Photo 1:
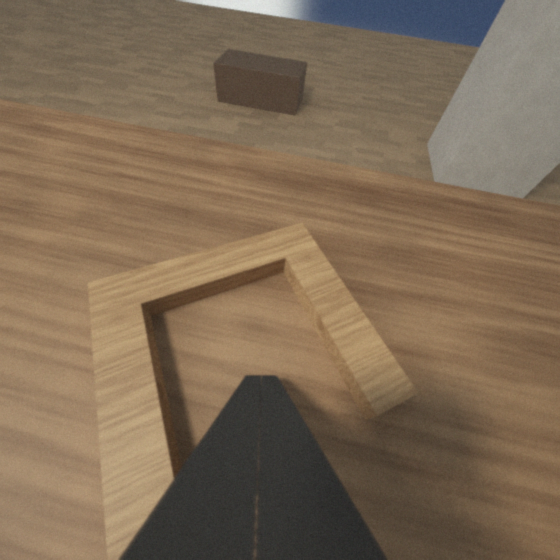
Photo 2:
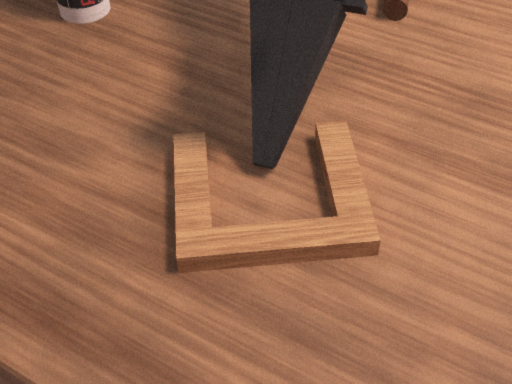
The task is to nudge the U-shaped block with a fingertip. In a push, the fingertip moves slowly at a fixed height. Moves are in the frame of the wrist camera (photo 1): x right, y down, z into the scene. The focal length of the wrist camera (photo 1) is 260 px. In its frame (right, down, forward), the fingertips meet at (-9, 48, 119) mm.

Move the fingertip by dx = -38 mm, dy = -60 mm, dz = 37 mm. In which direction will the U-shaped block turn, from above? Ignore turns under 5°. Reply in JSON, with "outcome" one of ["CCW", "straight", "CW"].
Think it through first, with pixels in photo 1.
The push goes from (261, 385) to (202, 260).
In photo 1, it goes mostly up.
The center of mass is at (233, 319).
The push's line passes through the center of mass.
Pushing up, through the center of mass, slides it with almost no turn.
Answer: {"outcome": "straight"}

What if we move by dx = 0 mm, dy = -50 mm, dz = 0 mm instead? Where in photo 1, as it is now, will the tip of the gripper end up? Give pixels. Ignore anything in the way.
(261, 275)

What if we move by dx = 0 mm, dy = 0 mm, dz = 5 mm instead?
(261, 380)

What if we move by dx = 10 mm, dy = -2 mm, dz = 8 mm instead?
(282, 373)

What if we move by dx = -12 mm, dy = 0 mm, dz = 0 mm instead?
(234, 385)
